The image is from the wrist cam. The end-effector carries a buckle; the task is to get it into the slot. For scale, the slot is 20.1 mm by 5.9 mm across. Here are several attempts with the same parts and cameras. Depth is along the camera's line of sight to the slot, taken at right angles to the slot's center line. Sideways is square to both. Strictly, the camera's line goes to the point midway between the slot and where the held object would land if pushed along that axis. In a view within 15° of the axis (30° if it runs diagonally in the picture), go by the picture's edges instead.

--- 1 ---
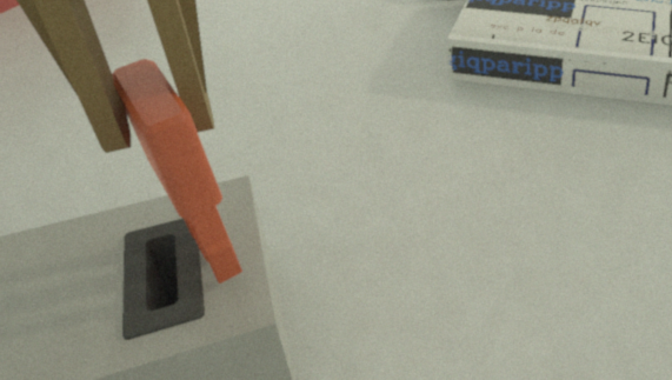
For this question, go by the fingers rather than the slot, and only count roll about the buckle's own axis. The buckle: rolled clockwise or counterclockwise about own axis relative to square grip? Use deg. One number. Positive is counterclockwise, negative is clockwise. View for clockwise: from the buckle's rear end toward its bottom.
15
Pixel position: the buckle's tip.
[216, 252]
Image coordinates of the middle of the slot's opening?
[161, 270]
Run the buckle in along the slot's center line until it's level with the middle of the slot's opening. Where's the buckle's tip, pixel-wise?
[217, 256]
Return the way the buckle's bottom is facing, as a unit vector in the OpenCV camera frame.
[0.05, 0.79, 0.61]

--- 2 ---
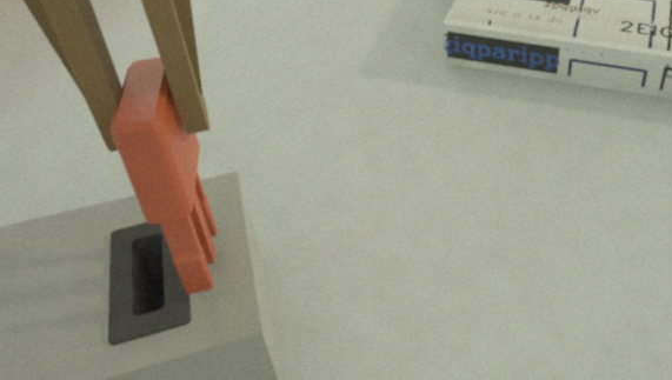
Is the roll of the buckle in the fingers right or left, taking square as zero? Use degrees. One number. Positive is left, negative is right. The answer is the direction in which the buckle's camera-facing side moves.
7
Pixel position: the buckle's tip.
[202, 260]
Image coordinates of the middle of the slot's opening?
[147, 272]
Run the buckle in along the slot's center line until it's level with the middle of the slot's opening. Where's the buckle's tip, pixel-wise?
[204, 264]
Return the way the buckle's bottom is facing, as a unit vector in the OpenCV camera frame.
[0.02, 0.83, 0.56]

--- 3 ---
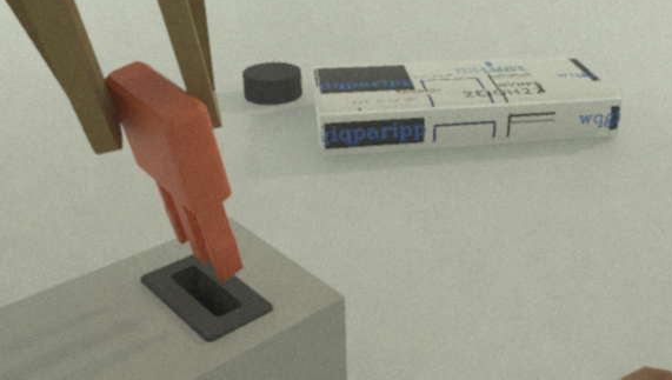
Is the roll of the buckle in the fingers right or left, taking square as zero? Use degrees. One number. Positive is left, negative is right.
-28
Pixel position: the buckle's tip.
[210, 253]
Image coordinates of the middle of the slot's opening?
[205, 290]
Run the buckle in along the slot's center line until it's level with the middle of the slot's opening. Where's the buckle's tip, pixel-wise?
[213, 286]
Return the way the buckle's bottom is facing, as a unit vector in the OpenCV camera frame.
[0.00, 0.80, 0.59]

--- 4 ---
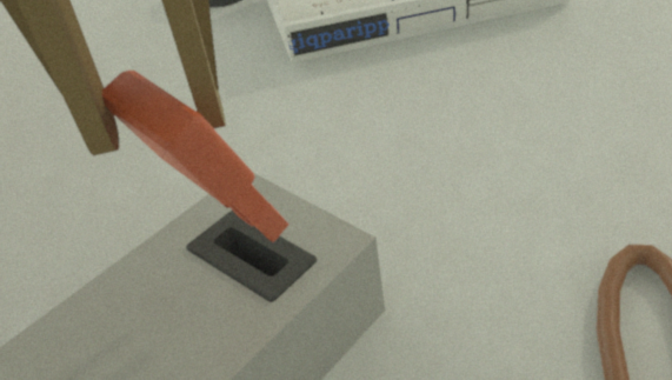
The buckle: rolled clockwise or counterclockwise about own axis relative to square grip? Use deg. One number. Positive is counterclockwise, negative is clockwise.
32
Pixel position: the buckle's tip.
[255, 214]
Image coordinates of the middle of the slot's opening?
[250, 251]
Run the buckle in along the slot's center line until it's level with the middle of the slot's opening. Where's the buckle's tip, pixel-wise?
[267, 261]
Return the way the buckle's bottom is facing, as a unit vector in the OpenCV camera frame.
[0.18, 0.57, 0.80]

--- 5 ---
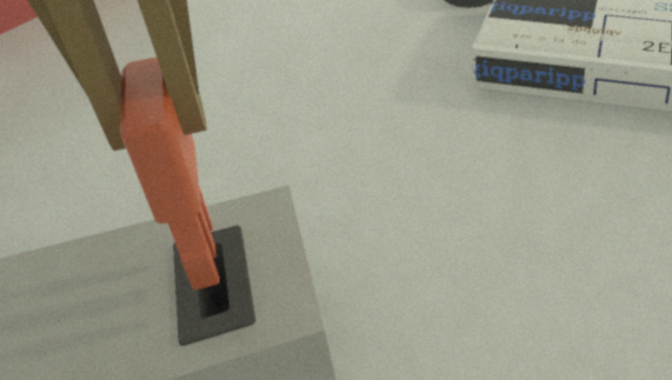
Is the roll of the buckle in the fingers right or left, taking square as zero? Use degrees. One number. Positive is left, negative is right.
0
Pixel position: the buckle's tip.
[203, 255]
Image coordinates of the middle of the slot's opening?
[211, 278]
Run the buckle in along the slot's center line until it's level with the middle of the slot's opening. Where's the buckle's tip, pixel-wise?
[211, 278]
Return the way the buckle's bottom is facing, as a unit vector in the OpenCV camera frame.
[0.00, 0.80, 0.59]

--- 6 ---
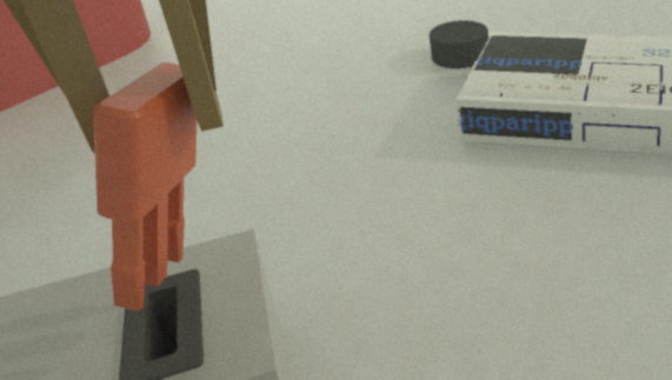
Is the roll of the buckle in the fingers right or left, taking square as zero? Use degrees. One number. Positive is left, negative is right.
27
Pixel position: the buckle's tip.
[150, 280]
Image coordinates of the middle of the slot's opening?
[161, 321]
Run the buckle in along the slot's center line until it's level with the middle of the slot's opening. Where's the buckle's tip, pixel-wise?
[162, 313]
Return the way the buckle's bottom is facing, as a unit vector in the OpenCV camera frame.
[-0.18, 0.91, 0.38]

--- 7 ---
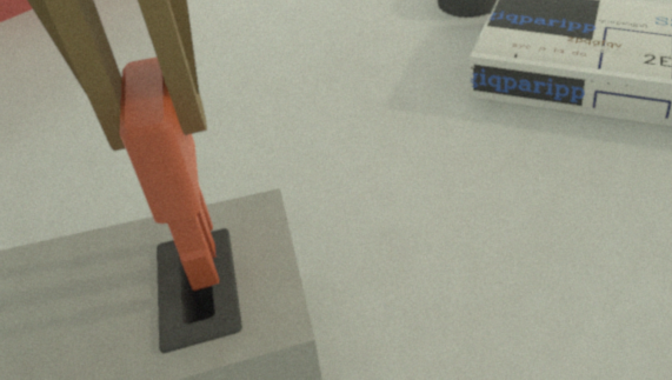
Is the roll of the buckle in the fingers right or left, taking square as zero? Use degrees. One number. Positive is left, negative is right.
0
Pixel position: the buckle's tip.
[203, 255]
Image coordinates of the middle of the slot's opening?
[196, 282]
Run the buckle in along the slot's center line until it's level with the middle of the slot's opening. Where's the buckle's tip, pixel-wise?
[204, 261]
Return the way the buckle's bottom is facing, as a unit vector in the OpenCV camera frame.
[0.00, 0.80, 0.59]

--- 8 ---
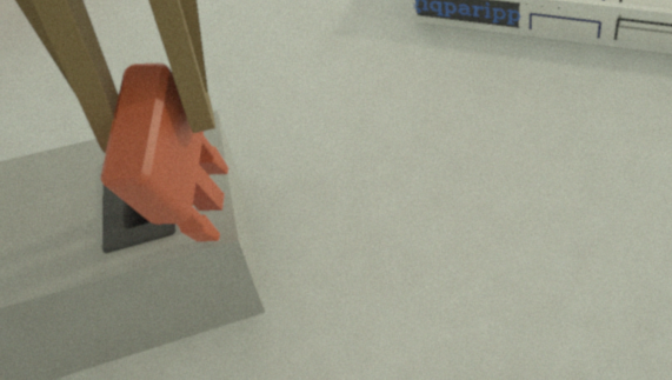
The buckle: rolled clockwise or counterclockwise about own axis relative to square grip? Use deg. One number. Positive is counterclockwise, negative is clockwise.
-17
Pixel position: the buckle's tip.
[212, 203]
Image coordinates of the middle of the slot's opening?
[136, 194]
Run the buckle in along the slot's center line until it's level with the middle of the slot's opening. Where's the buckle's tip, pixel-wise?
[216, 213]
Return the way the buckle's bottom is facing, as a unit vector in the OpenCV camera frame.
[-0.03, 0.46, 0.89]
